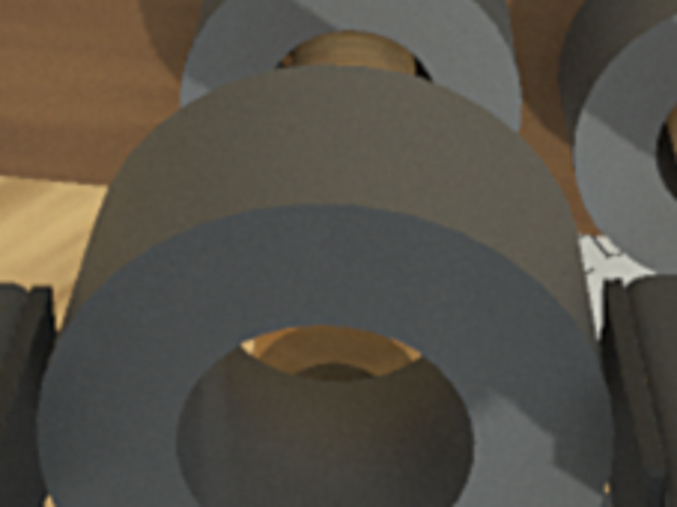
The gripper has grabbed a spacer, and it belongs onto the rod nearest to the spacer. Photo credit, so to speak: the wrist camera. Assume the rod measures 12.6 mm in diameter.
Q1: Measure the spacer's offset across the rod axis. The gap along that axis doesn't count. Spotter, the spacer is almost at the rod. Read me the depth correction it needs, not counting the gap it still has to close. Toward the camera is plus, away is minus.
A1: -12.2 mm
